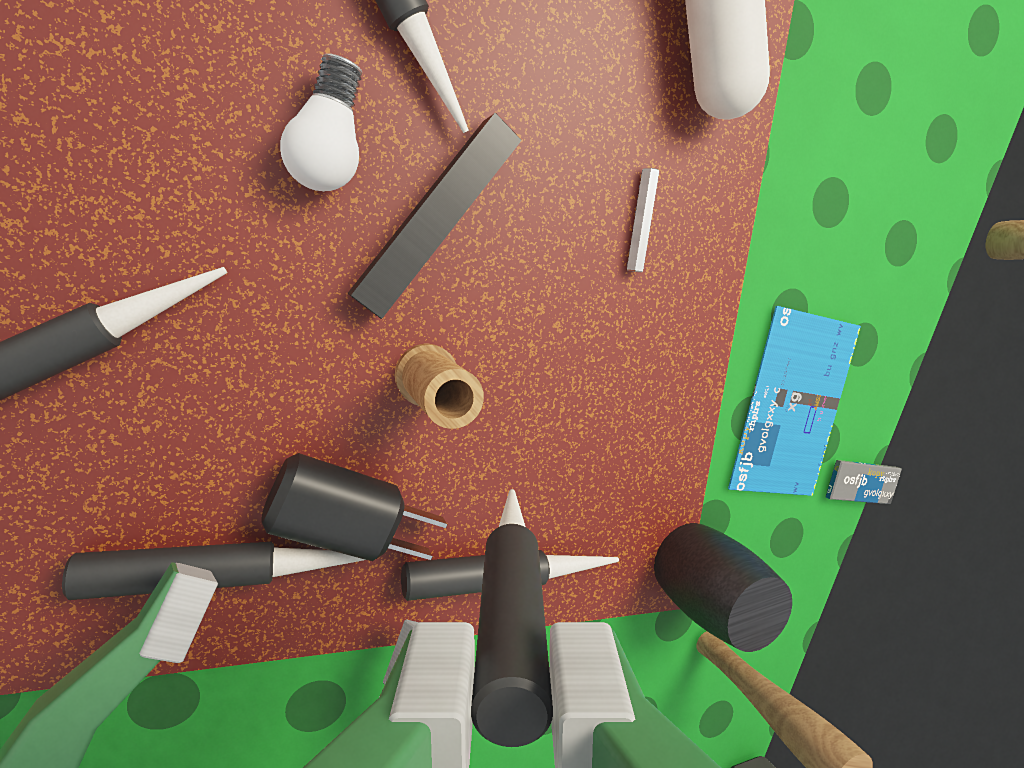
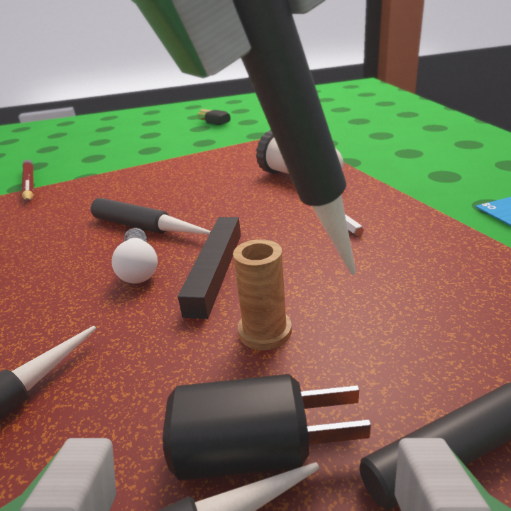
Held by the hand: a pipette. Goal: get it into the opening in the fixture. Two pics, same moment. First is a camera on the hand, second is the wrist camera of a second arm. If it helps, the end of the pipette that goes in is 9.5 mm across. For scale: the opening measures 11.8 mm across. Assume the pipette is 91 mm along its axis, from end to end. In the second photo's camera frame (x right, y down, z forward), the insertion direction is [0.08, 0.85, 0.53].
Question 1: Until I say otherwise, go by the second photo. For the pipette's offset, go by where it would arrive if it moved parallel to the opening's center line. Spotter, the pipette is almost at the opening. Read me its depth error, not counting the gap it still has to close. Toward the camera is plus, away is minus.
+15.9 mm

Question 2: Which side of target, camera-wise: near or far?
Near.

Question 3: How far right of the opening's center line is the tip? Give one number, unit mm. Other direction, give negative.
+32.8

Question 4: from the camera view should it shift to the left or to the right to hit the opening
to the left

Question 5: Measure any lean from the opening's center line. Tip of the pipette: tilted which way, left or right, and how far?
17° to the right

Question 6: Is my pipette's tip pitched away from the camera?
Yes.

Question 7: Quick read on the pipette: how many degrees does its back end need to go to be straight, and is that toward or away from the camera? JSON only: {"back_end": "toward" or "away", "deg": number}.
{"back_end": "away", "deg": 12}

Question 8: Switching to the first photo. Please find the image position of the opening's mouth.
(454, 399)

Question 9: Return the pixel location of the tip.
(511, 492)

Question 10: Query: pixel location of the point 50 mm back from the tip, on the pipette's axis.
(511, 579)

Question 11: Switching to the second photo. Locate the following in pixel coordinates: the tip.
(353, 272)

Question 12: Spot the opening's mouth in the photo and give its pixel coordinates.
(257, 251)

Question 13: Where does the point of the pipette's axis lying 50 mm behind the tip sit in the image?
(306, 146)

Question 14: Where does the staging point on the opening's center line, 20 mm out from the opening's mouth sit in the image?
(252, 202)

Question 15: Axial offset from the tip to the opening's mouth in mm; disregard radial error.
0.5 mm

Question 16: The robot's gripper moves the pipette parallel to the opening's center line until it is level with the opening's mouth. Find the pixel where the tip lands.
(353, 273)

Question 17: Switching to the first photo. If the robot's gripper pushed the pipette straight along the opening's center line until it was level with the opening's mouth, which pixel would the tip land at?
(511, 491)

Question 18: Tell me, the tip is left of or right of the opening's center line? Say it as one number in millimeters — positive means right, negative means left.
+17.9

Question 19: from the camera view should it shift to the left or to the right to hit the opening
to the left
